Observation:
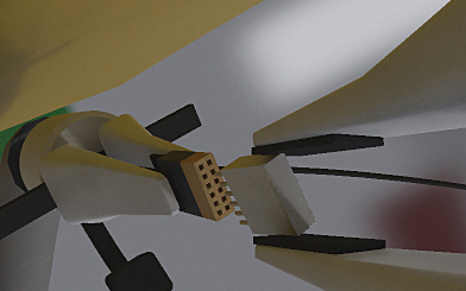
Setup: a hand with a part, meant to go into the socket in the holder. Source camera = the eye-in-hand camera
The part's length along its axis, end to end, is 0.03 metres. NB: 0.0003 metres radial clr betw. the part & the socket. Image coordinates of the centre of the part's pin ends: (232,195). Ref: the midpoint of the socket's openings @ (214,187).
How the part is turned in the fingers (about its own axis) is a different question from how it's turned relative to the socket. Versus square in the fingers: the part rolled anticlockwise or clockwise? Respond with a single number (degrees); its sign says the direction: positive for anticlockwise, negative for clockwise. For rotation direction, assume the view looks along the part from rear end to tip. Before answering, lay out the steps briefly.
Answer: Across its tip, its midline runs from (219,170) to (245,220)
Square in the fingers, that would run from (232,166) to (233,225)
So it's rolled about 30° anticlockwise
So: 30
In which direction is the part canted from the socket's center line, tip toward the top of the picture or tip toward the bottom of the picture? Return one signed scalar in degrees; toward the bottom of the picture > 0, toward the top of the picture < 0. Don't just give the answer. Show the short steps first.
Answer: Tip at (232,195)
20 mm back along its center line: (269,194)
If it were straight, that would be at (273,203)
The difference has a component of 7.8 px toward the top of the picture
At about 3.58 px/mm, that's 7.8 / 3.58 = 2.2 mm
Its rear end leans asin(2.2 / 20) = 6° that way, so its tip points toward the bottom of the picture
So: 6
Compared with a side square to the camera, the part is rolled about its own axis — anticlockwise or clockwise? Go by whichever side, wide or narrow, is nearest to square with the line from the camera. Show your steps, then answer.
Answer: Across its tip, its midline runs from (219,170) to (245,220)
Square to the camera, that would run from (232,166) to (233,225)
So it's rolled about 30° anticlockwise
So: anticlockwise
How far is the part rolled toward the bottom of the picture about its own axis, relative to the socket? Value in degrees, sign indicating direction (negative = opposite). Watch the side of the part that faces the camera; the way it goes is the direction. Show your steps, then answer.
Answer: Across its tip, its midline runs from (219,170) to (245,220)
Matched to the socket, that would run from (220,169) to (244,221)
So it's rolled about 2° toward the bottom of the picture
So: 2
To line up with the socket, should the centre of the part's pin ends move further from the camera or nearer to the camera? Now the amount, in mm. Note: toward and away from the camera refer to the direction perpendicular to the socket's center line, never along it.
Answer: further, 1.6 mm
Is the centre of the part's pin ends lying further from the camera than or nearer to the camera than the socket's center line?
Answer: nearer
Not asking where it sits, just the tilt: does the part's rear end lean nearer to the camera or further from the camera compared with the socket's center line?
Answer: nearer
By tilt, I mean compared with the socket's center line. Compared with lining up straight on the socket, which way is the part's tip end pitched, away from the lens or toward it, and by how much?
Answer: Away from the lens, 6°
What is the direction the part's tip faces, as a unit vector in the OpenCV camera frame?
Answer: [-0.36, 0.03, 0.93]
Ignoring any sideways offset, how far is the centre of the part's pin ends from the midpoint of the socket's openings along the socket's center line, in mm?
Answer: 13.2 mm
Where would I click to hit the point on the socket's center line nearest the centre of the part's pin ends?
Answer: (237,191)
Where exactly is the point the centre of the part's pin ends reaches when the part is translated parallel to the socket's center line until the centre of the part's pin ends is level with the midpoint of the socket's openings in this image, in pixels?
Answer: (210,191)
